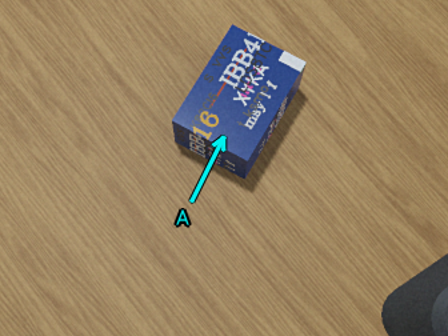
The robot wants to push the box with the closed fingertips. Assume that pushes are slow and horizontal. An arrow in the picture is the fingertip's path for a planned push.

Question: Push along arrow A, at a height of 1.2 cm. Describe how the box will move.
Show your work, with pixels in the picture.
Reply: The push goes from (191, 200) to (223, 137).
In the picture, it goes mostly up.
The center of mass is at (238, 103).
The push's line passes through the center of mass.
Pushing up, through the center of mass, slides it with almost no turn.
Answer: It slides along with almost no turn.
